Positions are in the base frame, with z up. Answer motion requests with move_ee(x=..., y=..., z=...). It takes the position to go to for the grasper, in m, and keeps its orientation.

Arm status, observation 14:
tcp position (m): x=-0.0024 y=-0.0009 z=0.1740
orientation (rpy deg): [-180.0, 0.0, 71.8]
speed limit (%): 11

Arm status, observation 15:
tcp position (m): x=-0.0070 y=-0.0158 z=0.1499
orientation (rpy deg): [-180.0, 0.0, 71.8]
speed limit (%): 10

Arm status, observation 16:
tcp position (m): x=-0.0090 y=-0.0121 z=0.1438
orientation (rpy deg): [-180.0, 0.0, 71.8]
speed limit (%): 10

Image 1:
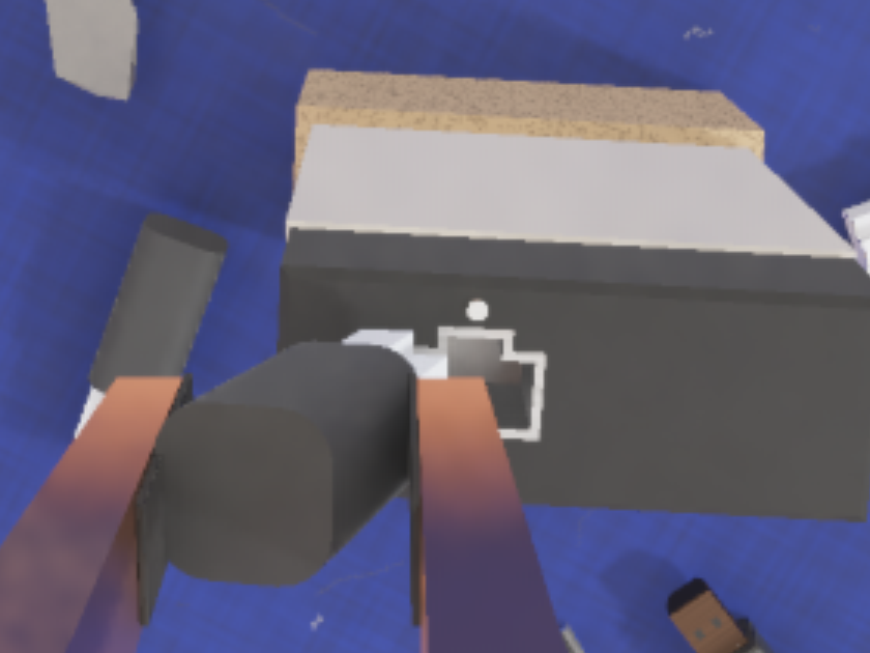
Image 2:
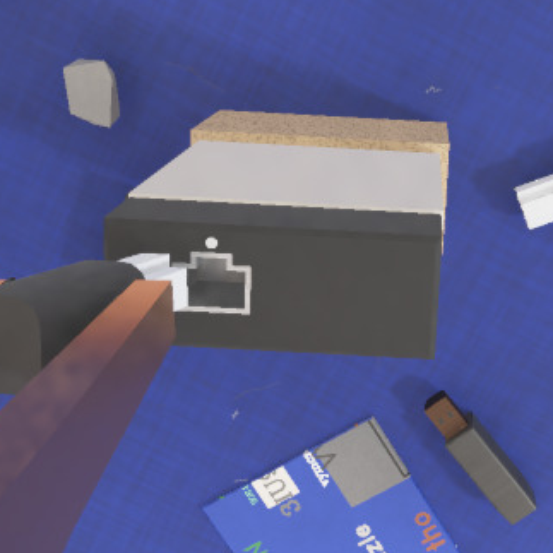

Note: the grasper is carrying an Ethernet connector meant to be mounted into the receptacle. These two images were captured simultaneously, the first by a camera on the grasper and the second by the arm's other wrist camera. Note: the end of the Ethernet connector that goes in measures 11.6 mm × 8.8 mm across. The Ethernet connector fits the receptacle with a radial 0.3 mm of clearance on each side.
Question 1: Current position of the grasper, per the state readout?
x=-0.0090 y=-0.0121 z=0.1438
